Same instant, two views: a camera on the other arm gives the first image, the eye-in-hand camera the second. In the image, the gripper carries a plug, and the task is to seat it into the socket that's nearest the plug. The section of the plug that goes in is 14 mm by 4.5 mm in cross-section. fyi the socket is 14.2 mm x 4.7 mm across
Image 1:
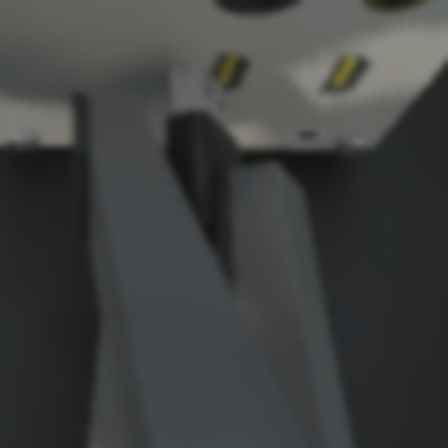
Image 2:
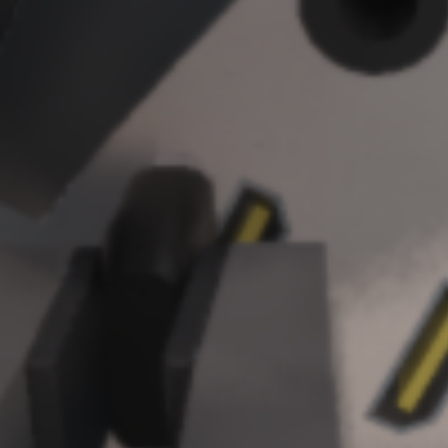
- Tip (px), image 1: [201, 78]
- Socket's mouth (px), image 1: [227, 74]
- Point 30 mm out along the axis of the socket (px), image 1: [238, 253]
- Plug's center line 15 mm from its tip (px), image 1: [205, 165]
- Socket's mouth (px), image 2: [234, 266]
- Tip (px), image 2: [191, 230]
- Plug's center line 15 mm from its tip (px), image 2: [165, 301]
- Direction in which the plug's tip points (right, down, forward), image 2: [0.01, -0.39, 0.92]
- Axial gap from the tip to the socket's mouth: 1.7 mm
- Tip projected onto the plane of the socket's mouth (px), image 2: [194, 222]
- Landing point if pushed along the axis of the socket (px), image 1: [200, 68]

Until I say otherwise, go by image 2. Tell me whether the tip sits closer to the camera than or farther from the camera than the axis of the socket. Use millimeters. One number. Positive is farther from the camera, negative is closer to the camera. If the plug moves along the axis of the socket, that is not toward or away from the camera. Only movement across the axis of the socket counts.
-2.7

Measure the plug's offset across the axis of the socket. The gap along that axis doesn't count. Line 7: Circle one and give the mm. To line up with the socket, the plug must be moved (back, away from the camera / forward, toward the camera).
Back, away from the camera, 2.7 mm

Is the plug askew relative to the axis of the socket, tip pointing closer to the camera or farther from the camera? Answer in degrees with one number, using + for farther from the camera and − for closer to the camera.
0

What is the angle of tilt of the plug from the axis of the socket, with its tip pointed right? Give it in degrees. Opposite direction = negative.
0

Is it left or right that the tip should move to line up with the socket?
Right

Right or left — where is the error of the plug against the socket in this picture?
Left

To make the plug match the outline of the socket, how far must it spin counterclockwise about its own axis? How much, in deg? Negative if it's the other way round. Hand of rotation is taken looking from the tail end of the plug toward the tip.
-29

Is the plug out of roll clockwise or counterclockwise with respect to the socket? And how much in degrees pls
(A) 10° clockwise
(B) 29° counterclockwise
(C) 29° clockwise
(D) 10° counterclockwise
B
